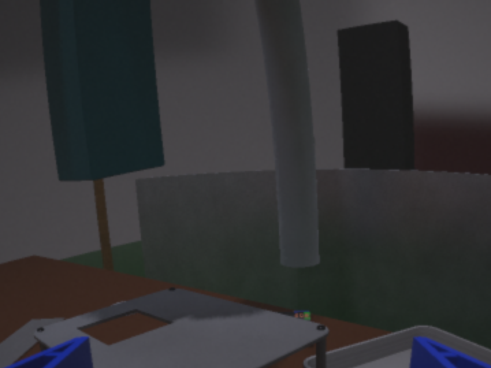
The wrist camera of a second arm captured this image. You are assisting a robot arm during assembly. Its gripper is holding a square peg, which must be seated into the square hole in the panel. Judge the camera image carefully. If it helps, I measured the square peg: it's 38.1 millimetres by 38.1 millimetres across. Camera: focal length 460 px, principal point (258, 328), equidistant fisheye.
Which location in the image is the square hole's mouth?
(123, 325)

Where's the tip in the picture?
(110, 173)

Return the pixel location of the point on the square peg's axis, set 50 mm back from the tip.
(98, 70)

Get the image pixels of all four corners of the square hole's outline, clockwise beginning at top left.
(75, 328), (135, 309), (174, 322), (108, 345)

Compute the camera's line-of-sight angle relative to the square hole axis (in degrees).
72°

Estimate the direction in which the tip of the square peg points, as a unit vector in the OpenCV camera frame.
[0.07, 0.90, 0.44]

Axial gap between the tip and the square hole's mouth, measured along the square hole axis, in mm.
77.3 mm

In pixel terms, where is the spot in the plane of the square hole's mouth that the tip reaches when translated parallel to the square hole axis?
(129, 326)

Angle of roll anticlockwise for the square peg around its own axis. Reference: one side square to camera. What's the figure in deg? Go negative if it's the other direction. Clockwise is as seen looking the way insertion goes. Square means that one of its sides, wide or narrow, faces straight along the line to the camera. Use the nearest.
27

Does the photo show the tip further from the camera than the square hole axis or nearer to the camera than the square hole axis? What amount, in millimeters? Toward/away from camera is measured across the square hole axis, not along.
Can't tell exactly from this view: somewhere between 8.0 mm nearer and 2.0 mm further. A closer look or another angle would help.

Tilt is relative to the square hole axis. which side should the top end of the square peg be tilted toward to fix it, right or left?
right

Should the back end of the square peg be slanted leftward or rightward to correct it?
It should be slanted rightward.

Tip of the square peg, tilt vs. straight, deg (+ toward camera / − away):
-5°

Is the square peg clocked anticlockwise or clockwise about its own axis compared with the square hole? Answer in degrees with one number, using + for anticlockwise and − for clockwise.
0
